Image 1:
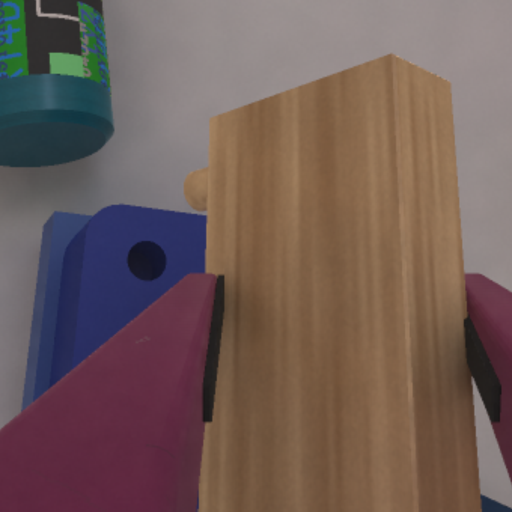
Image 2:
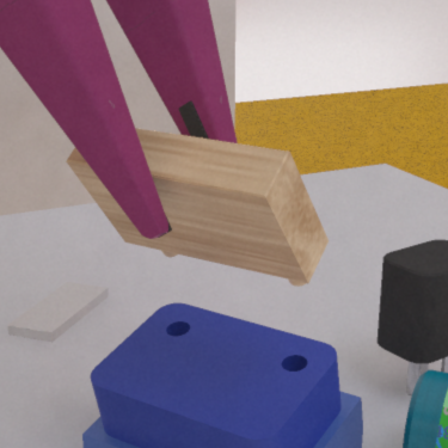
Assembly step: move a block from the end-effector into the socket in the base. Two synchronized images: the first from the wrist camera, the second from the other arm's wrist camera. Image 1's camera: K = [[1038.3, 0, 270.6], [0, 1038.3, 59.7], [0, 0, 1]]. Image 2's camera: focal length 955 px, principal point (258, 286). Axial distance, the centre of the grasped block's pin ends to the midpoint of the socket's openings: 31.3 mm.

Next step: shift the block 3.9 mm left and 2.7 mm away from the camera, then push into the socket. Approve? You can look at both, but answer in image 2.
No. Tilt the block's back end 14° right and 20° away from the camera, pivoting on its leading end. Then make that move, and guide it straight in.
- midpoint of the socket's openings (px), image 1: (138, 375)
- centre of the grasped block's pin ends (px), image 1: (192, 320)
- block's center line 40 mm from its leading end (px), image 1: (392, 285)
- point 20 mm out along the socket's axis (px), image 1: (170, 360)
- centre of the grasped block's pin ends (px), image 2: (234, 262)
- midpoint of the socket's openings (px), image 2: (234, 345)
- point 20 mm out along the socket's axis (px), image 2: (225, 291)
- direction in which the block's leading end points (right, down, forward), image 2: [0.31, 0.53, 0.79]
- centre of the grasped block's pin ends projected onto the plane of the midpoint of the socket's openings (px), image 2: (247, 348)
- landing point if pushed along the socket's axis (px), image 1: (139, 348)
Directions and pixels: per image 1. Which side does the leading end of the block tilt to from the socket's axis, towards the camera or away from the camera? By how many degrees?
towards, 21°
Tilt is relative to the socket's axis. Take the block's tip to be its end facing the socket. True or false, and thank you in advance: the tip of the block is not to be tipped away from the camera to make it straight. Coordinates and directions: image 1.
False
